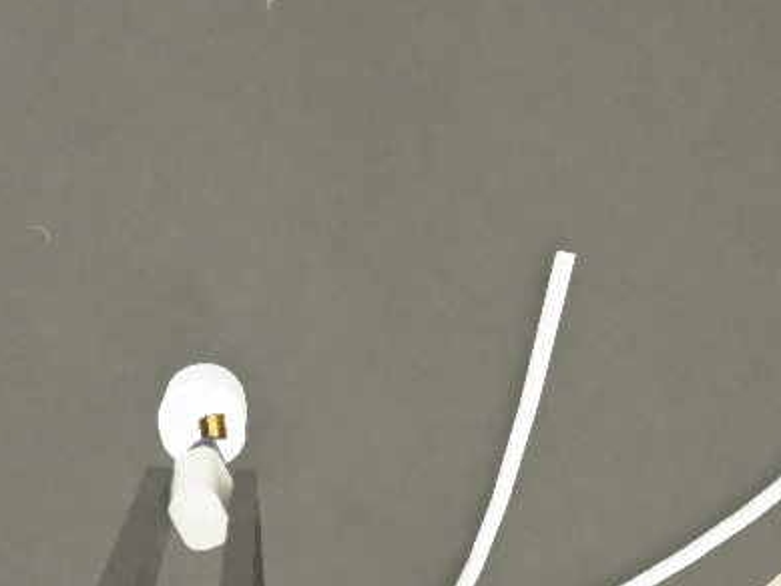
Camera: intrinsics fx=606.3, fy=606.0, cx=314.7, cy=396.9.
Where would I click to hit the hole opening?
(212, 427)
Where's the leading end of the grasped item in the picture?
(205, 452)
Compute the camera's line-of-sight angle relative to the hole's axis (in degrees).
25°
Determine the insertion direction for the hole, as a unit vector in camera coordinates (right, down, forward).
[-0.09, -0.37, 0.92]
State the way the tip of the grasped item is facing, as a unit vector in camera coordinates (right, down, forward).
[-0.14, -0.34, 0.93]
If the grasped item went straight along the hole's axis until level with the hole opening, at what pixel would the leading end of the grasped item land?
(212, 415)
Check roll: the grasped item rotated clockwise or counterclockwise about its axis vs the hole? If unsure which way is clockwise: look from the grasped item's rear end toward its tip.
counterclockwise
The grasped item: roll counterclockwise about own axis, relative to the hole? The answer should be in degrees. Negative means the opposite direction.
16
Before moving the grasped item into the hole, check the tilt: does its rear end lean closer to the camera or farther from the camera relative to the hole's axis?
closer
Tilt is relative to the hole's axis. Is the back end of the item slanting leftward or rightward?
It slants rightward.
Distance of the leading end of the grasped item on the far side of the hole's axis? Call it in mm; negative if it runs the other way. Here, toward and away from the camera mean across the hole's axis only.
-3.5
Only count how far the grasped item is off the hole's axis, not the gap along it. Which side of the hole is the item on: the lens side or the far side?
the lens side
